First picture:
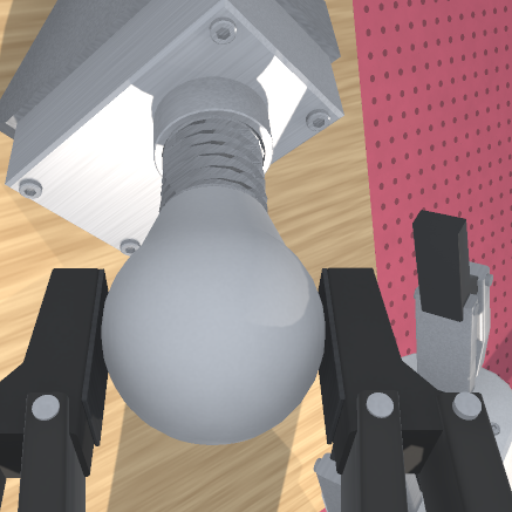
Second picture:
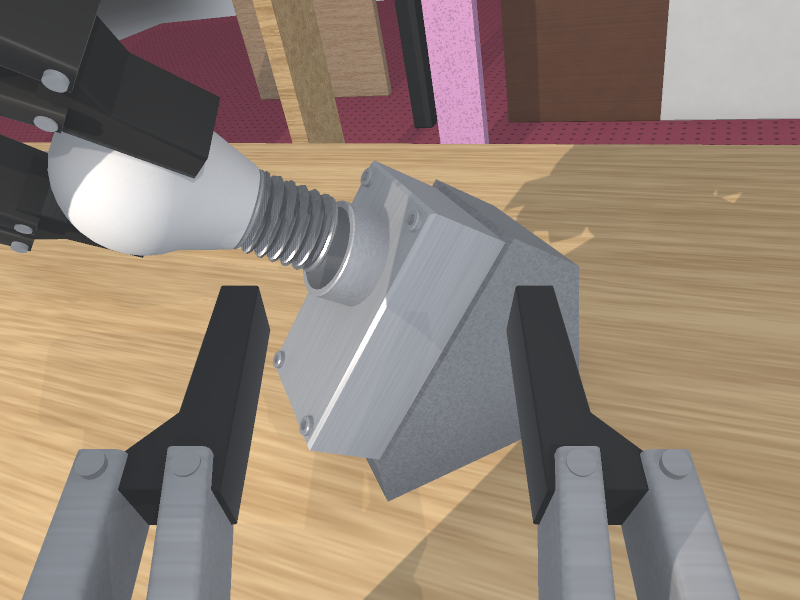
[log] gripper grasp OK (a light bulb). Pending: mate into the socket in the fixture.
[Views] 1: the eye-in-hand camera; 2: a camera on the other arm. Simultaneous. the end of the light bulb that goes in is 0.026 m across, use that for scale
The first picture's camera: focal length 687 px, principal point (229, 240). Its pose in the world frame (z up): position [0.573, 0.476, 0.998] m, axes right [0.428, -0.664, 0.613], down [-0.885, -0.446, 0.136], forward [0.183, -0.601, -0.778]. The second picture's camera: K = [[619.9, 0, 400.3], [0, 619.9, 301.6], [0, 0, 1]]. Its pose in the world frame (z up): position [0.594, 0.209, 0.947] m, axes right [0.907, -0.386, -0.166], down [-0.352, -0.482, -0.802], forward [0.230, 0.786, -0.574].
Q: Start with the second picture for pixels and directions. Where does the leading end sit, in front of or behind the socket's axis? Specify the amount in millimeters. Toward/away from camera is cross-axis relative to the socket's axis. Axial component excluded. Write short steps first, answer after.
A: The second picture: leading end at (320, 234), socket at (326, 247)
The first picture: leading end at (213, 152), socket at (213, 156)
Let g be the gap along the axis, d the offset away from the second picture's camera, and s the offset downward in the second picture
s ≈ -3.3 mm
In the second picture it looks 3.1 mm out along the axis: 0.91 g + 0.42 d = 3.1
In the first picture it looks 0.0 mm across the axis (right is positive): -0.83 d - 0.55 s = 0.0
Solving: g = 2.4 mm, d = 2.2 mm
So: behind, 2.2 mm
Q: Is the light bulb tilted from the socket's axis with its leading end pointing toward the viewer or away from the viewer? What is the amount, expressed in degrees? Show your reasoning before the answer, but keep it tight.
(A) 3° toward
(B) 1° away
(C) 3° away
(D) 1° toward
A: Leading end at (320, 234)
50 mm back along its center line: (159, 178)
If it were straight, that would be at (160, 179)
The difference has a component of 1.9 px away from the viewer
At about 0.67 px/mm, that's 1.9 / 0.67 = 2.8 mm
Its back end leans asin(2.8 / 50) = 3° that way, so its leading end points toward the viewer
So: A
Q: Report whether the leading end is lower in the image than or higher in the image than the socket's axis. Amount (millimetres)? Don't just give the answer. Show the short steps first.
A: Leading end at (320, 234), socket at (326, 247)
Gap along the axis ≈ 2.4 mm
Pushed straight in, it lands at (327, 237)
Its miss has a component of 10.3 px toward the top of the picture
Scale that way ≈ 3.15 px/mm
Offset = 10.3 / 3.15 = 3.3 mm
So: higher, 3.3 mm
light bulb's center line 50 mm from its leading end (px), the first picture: (213, 311)
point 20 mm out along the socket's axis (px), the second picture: (268, 228)
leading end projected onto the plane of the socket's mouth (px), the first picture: (212, 145)
